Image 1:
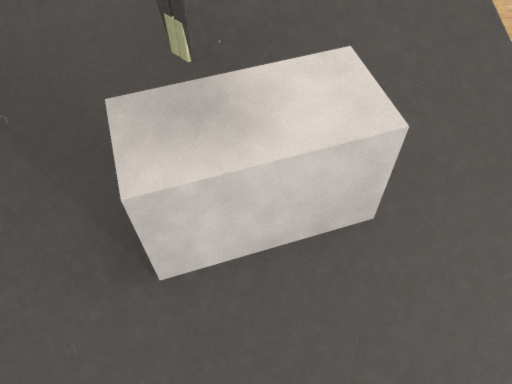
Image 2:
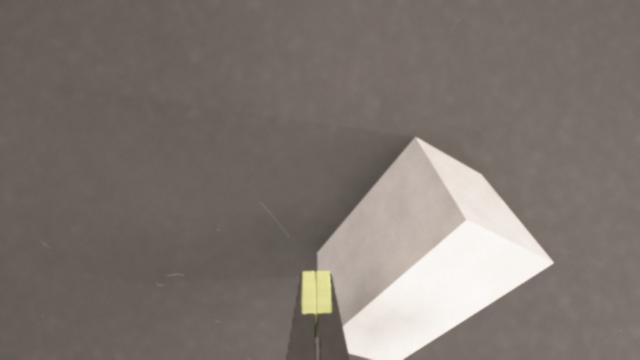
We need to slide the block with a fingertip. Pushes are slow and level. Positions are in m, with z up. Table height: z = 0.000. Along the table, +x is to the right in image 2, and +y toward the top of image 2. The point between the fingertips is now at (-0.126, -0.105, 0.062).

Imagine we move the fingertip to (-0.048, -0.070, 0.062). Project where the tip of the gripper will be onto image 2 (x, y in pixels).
(509, 226)

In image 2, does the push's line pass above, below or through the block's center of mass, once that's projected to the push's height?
Above it

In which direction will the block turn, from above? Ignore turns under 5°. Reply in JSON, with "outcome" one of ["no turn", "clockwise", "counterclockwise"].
{"outcome": "clockwise"}
